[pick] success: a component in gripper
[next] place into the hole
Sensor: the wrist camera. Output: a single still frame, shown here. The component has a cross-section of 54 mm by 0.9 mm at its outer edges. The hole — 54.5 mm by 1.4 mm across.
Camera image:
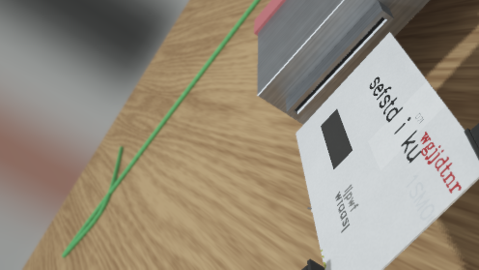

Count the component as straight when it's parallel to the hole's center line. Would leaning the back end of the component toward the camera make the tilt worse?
Yes

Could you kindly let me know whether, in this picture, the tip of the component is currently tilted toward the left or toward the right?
The tip is tilted toward the left.

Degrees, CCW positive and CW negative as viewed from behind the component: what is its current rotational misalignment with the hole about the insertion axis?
-2°

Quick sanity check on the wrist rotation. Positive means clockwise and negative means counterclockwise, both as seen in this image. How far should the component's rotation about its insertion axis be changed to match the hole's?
-2°
